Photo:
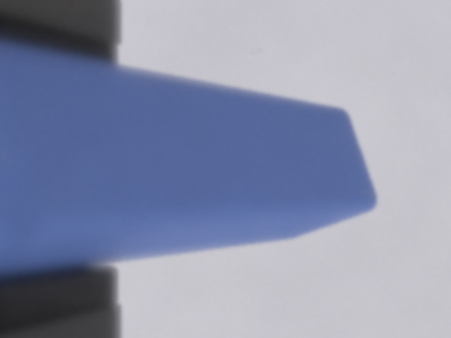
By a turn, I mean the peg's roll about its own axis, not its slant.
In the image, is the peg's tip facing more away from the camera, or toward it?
away
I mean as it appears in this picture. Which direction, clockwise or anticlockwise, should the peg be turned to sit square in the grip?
clockwise
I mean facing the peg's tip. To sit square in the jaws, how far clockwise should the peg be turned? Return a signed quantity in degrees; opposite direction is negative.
-20
